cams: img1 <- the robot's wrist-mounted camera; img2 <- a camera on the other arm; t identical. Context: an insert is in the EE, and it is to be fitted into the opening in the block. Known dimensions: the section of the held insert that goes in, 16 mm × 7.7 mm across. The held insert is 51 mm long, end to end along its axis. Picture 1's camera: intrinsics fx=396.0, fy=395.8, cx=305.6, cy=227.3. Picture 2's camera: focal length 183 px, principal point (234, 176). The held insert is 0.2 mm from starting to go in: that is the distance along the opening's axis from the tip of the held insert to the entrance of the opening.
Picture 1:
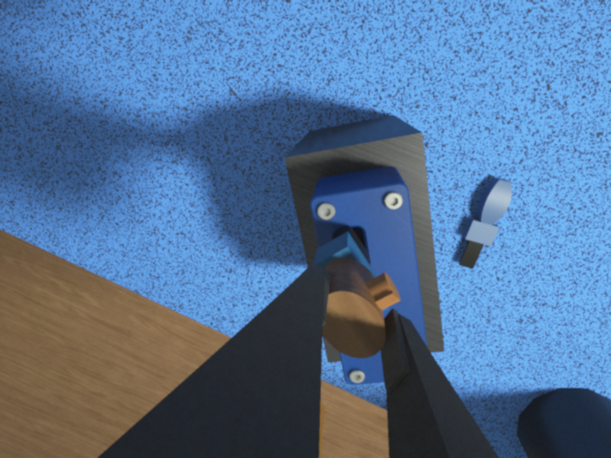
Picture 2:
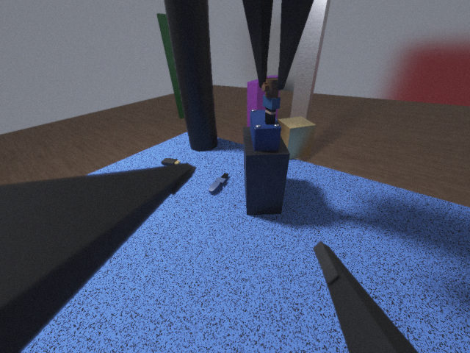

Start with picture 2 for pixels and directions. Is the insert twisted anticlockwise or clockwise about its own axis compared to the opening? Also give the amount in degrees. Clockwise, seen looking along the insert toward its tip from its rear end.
22° anticlockwise
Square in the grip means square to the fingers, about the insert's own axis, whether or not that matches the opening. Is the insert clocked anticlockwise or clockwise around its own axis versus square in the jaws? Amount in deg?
26° clockwise
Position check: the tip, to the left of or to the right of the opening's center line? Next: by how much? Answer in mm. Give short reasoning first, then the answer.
Tip at (269, 122), opening at (268, 122)
Gap along the axis ≈ 0.2 mm
Pushed straight in, it lands at (269, 122)
Its miss has a component of 1.0 px to the right
Scale that way ≈ 0.77 px/mm
Offset = 1.0 / 0.77 = 1.3 mm
So: 1.3 mm right
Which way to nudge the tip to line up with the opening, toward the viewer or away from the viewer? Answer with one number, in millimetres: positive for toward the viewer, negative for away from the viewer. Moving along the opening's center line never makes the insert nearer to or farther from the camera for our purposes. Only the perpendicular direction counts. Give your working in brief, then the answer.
Picture 2: tip at (269, 122), opening at (268, 122)
Picture 1: tip at (351, 245), opening at (354, 249)
Let g be the gap along the axis, d the offset away from picture 2's camera, and s the offset to the right in picture 2
s ≈ 1.3 mm
In picture 2 it looks -0.3 mm out along the axis: 0.95 g + 0.32 d = -0.3
In picture 1 it looks -1.3 mm out along the axis: 0.38 g + 0.92 d - 0.04 s = -1.3
Solving: g = 0.2 mm, d = -1.4 mm
So: -1.4
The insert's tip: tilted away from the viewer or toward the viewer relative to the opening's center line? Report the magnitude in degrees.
0°
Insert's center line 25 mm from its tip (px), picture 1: (351, 276)
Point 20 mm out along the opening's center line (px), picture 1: (355, 273)
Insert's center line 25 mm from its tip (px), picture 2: (271, 102)
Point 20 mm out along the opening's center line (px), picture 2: (269, 106)
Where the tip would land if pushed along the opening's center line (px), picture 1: (351, 245)
